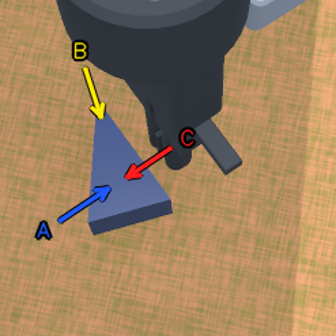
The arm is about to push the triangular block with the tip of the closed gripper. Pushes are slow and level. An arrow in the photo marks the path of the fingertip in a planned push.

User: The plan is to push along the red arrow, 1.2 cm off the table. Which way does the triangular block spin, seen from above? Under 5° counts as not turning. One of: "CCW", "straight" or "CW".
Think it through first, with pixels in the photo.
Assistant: The push goes from (170, 148) to (127, 176).
In the photo, it goes mostly left.
The center of mass is at (120, 180).
The push's line passes through the center of mass.
Pushing left, through the center of mass, slides it with almost no turn.
Answer: straight
